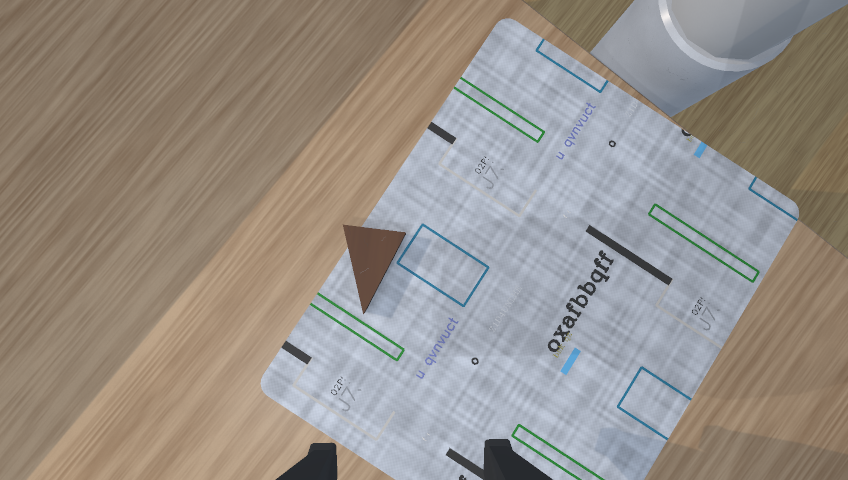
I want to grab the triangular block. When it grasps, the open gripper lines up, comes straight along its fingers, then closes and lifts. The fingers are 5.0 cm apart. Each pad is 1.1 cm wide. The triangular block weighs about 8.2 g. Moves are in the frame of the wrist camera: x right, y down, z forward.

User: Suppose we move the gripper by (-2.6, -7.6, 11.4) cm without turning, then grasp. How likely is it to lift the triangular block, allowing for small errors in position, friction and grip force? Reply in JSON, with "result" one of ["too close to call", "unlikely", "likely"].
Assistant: {"result": "too close to call"}
